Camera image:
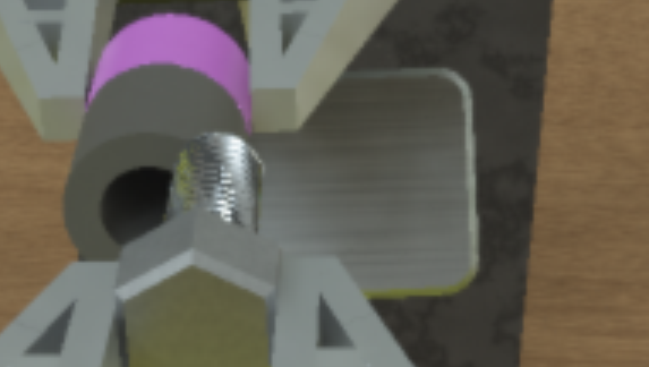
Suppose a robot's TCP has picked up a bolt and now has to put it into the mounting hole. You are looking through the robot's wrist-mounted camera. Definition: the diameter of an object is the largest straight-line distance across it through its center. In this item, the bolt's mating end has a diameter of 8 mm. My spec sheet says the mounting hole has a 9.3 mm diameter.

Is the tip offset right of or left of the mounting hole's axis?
right

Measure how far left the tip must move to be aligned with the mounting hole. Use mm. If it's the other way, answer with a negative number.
5.4

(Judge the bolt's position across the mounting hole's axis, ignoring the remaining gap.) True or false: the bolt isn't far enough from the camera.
True
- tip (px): (219, 169)
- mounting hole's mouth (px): (151, 211)
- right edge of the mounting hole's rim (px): (201, 219)
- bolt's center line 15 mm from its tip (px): (208, 252)
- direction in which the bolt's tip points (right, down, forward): [-0.04, -0.49, 0.87]
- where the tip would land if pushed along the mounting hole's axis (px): (220, 160)
